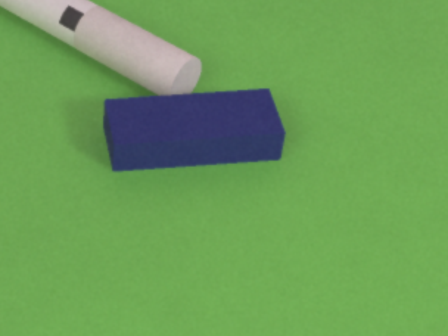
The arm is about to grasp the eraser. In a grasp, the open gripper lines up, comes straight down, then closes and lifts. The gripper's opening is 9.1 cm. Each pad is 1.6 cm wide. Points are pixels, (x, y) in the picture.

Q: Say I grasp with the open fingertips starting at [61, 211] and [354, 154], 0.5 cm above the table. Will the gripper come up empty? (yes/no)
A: yes
